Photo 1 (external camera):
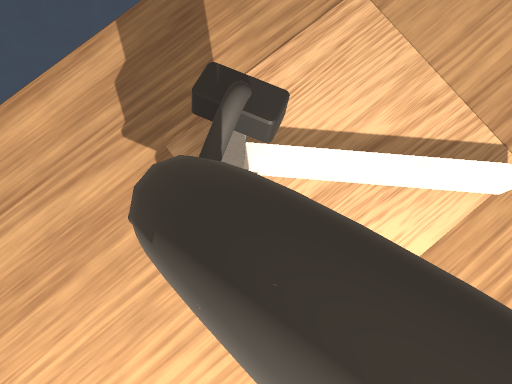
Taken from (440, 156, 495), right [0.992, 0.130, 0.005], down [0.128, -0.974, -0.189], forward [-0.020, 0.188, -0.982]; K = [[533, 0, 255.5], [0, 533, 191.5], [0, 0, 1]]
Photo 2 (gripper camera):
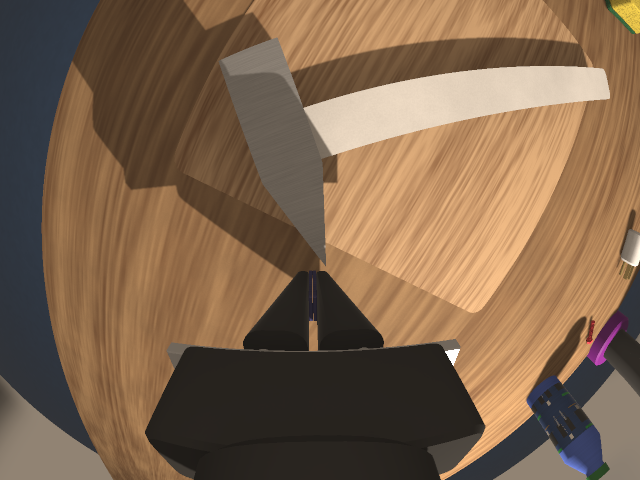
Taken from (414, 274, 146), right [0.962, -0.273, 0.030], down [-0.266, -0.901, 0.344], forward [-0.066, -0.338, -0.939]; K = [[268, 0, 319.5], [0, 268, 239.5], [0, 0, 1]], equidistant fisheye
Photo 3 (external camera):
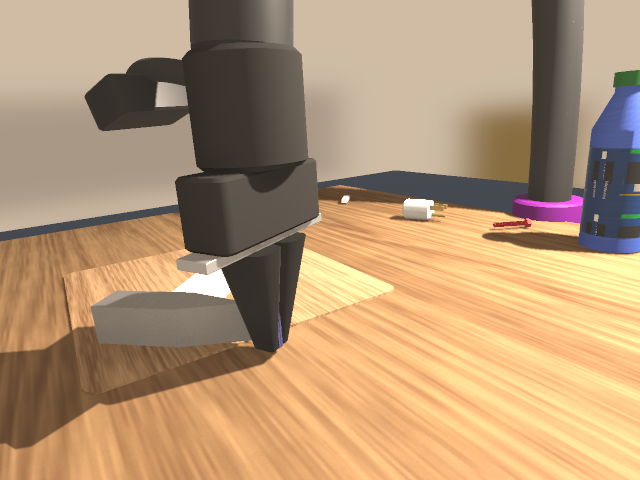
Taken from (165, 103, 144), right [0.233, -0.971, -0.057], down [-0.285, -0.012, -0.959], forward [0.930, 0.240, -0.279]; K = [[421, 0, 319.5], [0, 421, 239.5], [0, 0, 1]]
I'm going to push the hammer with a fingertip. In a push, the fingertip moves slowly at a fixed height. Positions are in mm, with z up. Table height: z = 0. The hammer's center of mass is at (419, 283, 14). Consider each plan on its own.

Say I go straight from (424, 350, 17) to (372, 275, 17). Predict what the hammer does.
It slides, and turns counterclockwise by about 50° (seen from above).

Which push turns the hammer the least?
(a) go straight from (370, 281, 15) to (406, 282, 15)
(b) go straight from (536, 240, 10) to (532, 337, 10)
(a)

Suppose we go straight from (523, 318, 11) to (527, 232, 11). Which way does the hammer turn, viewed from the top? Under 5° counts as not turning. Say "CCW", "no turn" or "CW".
CW

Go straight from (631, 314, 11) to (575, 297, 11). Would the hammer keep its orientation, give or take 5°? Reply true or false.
true

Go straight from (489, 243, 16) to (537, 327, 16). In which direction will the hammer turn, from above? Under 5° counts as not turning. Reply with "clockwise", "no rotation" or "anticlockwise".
anticlockwise

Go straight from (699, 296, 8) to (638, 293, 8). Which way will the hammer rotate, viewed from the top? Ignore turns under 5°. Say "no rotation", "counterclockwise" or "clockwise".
no rotation
